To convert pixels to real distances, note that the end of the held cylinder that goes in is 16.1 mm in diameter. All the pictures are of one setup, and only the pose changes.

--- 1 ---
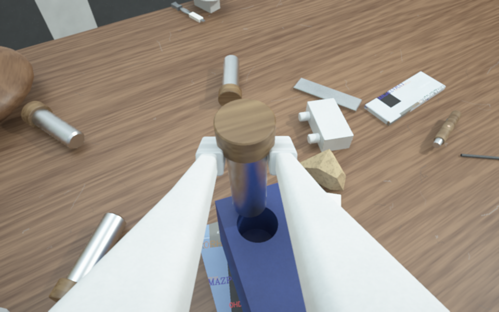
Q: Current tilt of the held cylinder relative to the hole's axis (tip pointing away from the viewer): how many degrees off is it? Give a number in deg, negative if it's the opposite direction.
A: 2

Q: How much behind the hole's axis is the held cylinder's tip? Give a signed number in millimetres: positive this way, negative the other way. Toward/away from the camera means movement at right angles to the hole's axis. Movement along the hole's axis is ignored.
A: 9
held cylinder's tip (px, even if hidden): (249, 203)

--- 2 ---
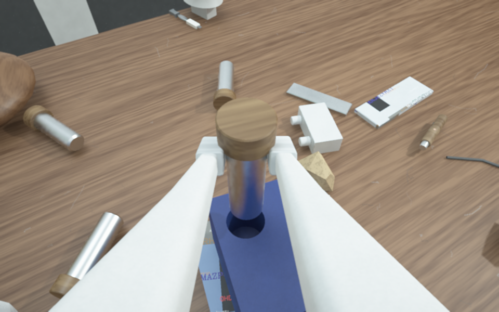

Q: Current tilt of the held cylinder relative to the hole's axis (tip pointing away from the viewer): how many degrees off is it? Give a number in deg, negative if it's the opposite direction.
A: 0

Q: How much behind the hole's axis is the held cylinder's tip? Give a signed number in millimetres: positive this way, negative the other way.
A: 1
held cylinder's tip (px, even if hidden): (246, 206)

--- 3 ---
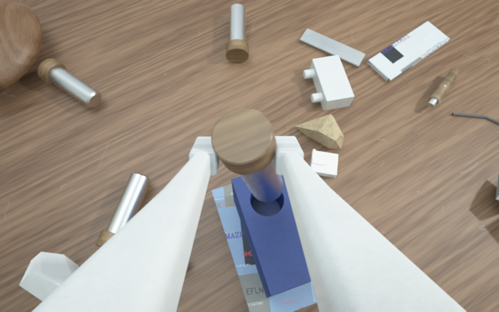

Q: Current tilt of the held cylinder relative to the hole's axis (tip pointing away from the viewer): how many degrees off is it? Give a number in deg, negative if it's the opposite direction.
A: 3

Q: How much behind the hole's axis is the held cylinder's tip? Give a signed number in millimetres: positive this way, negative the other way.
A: -2
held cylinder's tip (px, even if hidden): (267, 187)

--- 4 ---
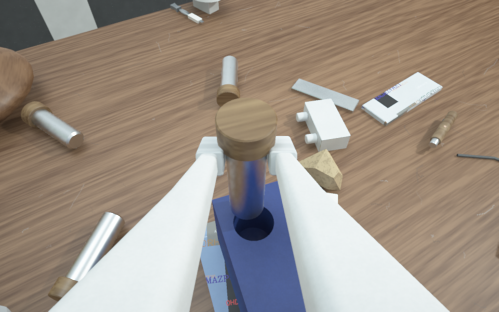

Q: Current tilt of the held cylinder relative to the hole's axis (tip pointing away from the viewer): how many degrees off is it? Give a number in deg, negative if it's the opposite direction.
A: 0

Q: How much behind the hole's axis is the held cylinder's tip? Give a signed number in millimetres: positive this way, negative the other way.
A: 6
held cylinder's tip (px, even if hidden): (246, 206)

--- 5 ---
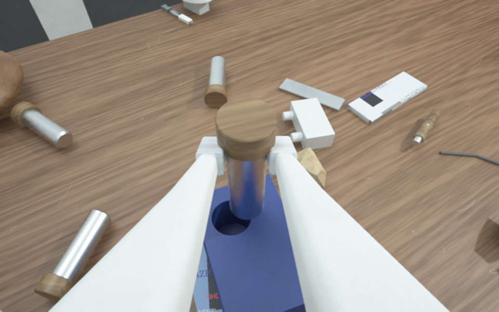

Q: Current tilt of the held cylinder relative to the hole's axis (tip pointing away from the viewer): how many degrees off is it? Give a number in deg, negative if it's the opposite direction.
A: 0

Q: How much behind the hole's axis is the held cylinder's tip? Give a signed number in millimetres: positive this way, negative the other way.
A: 1
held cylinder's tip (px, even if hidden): (246, 206)

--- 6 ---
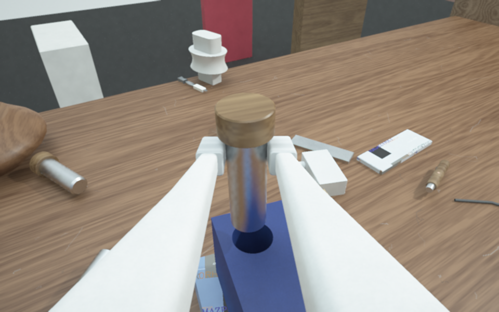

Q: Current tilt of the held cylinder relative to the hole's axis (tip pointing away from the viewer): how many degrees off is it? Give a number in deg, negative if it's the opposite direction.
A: 0

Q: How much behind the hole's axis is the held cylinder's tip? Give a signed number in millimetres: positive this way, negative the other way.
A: 0
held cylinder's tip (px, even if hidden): (248, 220)

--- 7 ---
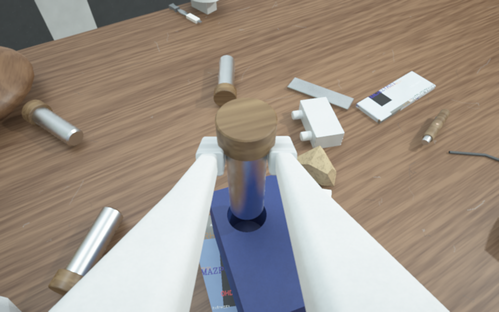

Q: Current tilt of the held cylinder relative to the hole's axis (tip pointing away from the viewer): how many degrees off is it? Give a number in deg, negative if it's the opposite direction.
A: 0

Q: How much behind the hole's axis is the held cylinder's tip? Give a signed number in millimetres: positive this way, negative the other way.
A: 0
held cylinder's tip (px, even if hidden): (246, 206)

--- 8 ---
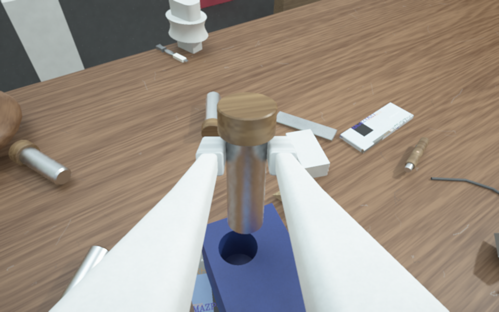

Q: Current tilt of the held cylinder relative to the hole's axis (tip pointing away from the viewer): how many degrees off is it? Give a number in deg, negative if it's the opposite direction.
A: -11

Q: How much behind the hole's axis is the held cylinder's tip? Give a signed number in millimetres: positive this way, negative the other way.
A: 0
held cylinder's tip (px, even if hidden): (245, 222)
